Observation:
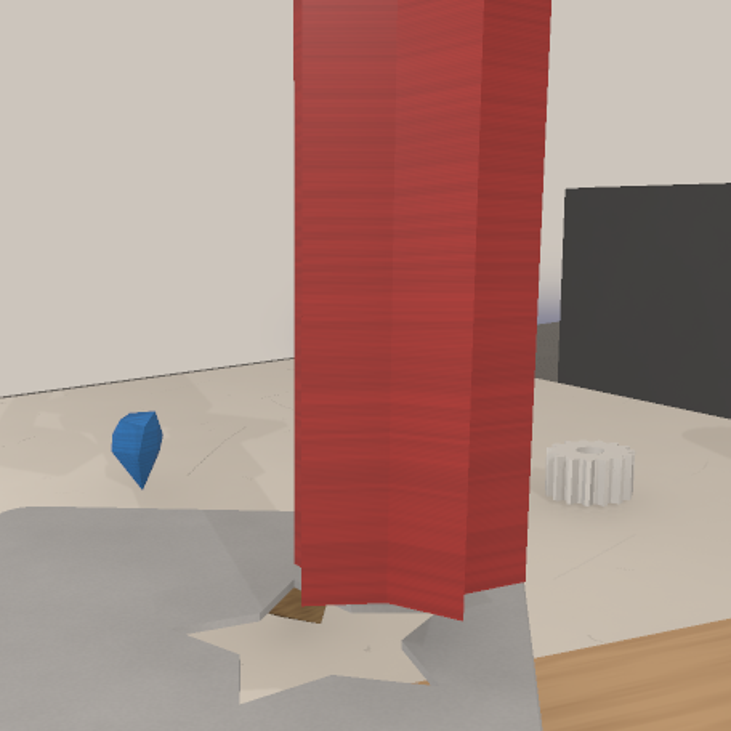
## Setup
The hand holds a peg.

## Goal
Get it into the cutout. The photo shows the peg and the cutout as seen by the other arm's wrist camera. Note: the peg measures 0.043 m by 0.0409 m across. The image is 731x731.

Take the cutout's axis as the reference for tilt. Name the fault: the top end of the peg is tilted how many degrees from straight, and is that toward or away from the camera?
6 degrees away from the camera
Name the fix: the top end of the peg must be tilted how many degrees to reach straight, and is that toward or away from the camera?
6 degrees toward the camera
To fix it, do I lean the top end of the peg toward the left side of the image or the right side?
Left side
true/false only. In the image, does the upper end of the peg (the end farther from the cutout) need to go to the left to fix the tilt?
true
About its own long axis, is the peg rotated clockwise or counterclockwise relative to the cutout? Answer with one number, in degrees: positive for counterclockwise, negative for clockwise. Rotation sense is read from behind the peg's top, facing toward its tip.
-24
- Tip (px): (399, 582)
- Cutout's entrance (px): (316, 636)
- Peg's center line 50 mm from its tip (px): (404, 301)
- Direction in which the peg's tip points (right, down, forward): [0.01, 0.98, 0.19]
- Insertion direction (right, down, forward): [0.06, 0.96, 0.29]
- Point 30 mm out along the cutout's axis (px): (311, 479)
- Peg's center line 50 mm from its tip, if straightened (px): (397, 303)
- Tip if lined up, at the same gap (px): (314, 587)
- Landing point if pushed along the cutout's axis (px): (399, 632)
